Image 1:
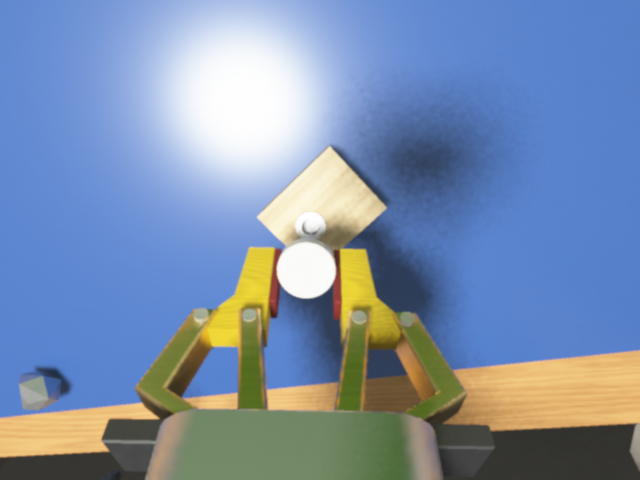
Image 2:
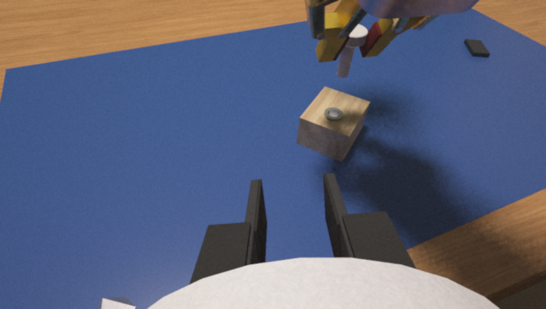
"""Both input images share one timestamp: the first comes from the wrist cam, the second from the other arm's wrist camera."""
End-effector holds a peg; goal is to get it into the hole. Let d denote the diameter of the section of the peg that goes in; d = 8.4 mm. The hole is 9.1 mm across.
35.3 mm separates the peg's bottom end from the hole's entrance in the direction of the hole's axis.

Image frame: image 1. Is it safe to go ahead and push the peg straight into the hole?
Yes. It's lined up and straight, so slide it straight in.
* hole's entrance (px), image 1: (310, 226)
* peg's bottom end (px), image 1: (308, 245)
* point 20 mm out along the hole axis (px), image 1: (309, 236)
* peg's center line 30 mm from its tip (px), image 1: (306, 267)
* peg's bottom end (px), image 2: (342, 74)
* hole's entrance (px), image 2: (333, 113)
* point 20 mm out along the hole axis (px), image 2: (338, 92)
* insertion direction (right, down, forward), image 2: [-0.04, 0.69, 0.72]
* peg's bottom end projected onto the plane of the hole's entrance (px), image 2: (333, 113)
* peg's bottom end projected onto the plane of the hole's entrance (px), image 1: (310, 227)
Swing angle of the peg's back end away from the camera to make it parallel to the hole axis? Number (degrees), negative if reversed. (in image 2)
0
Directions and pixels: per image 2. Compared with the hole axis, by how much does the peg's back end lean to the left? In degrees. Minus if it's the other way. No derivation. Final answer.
0
